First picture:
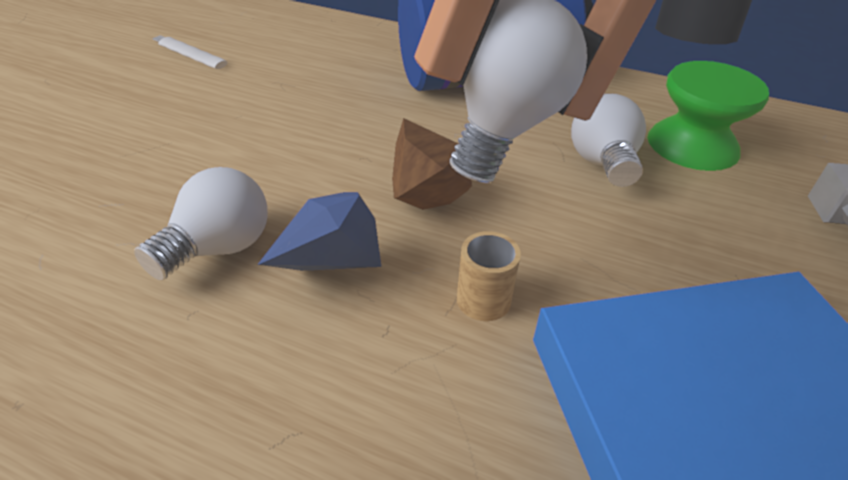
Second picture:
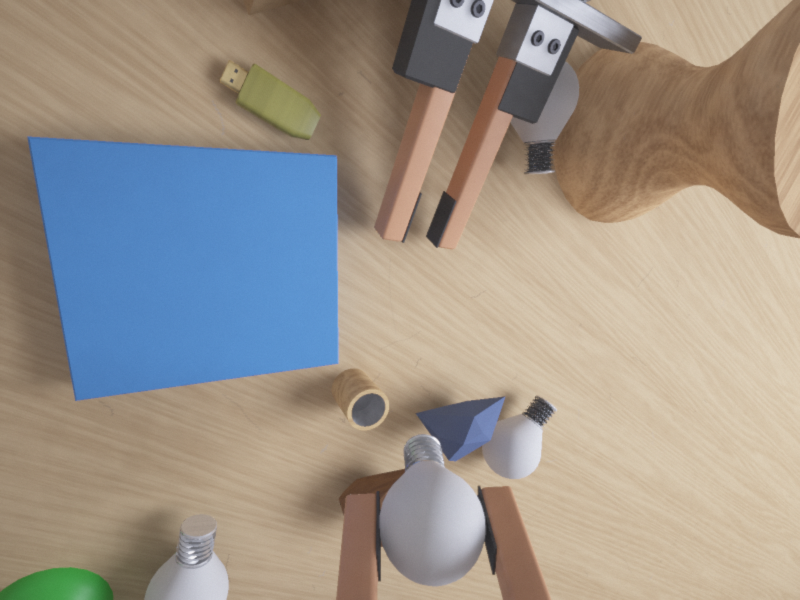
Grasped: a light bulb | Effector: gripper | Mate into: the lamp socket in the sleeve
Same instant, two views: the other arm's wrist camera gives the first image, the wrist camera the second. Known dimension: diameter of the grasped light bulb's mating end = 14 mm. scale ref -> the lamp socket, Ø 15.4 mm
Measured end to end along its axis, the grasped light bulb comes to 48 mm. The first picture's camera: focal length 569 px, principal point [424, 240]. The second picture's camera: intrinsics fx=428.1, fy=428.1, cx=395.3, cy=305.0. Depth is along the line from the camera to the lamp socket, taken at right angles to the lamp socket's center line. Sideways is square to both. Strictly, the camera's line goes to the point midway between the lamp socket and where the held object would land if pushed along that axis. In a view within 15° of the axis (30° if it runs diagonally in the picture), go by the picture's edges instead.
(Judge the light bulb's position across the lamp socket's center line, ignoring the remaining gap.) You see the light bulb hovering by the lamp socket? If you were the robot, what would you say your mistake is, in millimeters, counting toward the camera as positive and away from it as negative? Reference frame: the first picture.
+2.0 mm
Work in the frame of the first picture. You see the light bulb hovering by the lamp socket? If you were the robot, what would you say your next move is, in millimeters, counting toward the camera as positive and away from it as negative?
-2.0 mm
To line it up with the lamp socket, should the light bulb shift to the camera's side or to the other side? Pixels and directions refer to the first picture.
the other side
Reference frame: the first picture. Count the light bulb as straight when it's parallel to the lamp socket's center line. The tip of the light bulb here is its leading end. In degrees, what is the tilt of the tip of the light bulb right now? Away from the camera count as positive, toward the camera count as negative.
-16°
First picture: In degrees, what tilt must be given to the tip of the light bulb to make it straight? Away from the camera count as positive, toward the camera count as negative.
+16°
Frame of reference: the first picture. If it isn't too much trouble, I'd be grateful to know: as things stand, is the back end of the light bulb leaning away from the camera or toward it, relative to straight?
Away
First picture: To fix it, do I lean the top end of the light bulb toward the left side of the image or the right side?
Left side
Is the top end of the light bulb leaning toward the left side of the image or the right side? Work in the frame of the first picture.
Right side
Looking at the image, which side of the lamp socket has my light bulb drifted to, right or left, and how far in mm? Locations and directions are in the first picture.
Left, 8.7 mm
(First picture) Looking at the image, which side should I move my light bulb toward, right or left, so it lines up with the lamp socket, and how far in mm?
Right, 8.7 mm
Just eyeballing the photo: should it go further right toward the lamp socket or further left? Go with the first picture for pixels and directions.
It should go further right.
